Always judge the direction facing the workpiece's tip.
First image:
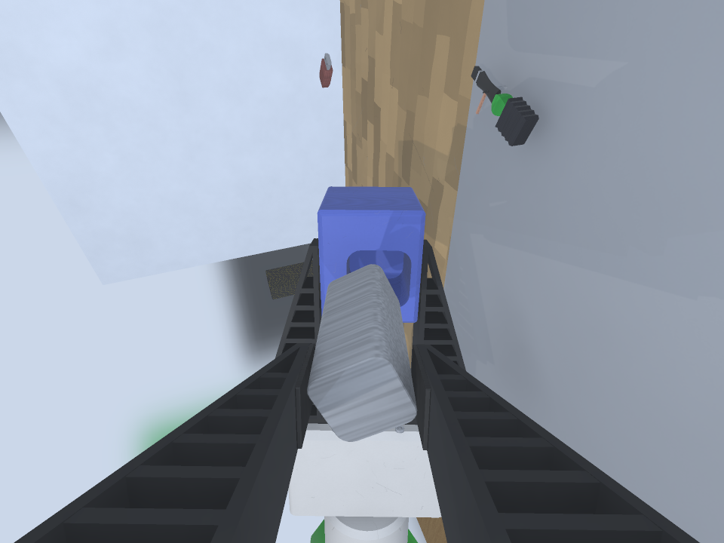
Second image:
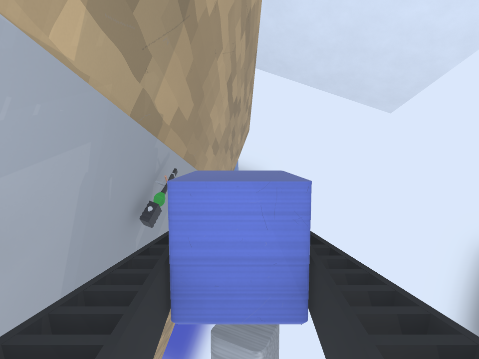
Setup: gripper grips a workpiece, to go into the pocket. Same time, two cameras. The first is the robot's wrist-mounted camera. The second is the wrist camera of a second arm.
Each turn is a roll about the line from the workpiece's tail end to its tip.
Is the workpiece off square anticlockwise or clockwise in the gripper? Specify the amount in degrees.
clockwise, 26.9 deg
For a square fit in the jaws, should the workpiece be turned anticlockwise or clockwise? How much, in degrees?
anticlockwise, 26.9 deg
